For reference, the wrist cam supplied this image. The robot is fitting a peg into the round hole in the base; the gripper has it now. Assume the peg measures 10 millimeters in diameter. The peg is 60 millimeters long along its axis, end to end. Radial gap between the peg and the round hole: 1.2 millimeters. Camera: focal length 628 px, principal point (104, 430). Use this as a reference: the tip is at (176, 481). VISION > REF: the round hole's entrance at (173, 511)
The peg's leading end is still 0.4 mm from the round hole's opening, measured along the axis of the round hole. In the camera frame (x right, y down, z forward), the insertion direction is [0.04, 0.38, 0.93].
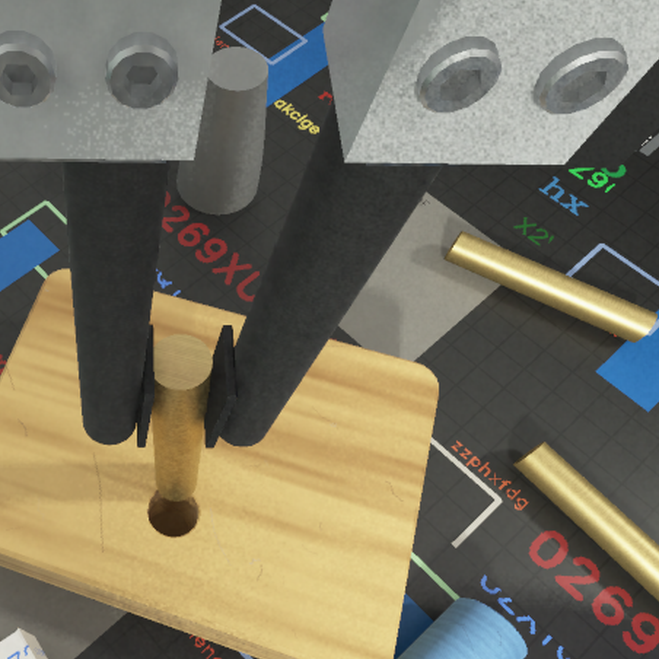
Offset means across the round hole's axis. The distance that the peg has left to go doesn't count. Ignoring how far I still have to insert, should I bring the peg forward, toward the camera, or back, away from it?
I should bring it forward.

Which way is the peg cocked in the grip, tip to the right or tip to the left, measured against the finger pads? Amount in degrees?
5° right

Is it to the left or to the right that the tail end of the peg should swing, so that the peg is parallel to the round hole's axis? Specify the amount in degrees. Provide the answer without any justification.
3° right

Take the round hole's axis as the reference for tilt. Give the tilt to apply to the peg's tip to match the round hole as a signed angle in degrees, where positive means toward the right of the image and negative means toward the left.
-3°

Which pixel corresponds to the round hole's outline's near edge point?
(167, 535)

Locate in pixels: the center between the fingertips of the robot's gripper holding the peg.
(174, 416)

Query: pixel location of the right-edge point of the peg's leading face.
(196, 486)

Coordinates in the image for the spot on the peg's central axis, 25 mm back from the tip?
(177, 444)

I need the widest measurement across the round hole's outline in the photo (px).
52

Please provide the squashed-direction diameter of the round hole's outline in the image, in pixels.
49

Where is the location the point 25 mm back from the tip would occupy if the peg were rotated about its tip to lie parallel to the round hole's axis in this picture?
(184, 445)

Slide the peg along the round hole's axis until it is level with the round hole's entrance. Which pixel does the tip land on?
(176, 482)
